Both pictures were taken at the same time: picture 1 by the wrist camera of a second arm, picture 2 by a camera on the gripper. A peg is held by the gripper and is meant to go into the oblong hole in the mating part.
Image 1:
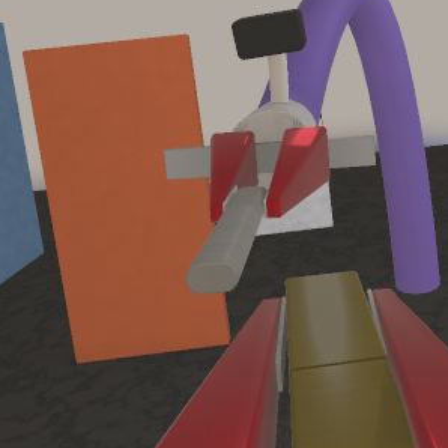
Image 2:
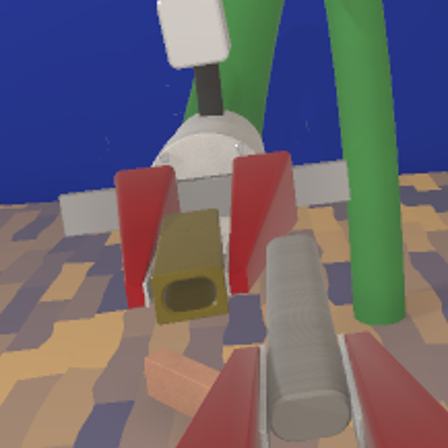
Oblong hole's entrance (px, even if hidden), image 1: (322, 298)
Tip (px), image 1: (211, 278)
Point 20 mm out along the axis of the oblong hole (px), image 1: (317, 269)
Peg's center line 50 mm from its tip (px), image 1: (239, 223)
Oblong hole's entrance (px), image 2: (190, 295)
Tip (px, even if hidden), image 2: (291, 249)
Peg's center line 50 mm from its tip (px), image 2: (299, 323)
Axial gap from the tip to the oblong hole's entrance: 0.8 mm
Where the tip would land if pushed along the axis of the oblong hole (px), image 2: (291, 248)
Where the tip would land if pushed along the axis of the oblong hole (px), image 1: (211, 279)
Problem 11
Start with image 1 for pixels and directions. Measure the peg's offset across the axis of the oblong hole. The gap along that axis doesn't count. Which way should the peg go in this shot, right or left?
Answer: It should go right.
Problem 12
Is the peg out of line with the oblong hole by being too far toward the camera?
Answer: Yes
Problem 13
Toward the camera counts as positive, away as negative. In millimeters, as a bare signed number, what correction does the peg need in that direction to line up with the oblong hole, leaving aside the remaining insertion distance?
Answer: -6.2
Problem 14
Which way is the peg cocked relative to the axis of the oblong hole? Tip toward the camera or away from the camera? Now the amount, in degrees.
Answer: Toward, 1°
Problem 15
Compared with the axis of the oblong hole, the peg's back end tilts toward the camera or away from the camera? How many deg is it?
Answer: Away, 1°
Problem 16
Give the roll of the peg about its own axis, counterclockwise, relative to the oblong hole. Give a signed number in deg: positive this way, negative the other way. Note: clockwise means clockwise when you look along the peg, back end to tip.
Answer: 0
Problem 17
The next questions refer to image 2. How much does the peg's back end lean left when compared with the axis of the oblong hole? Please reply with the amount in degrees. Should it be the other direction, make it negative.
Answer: 5
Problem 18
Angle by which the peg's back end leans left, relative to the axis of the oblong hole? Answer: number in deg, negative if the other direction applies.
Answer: 5
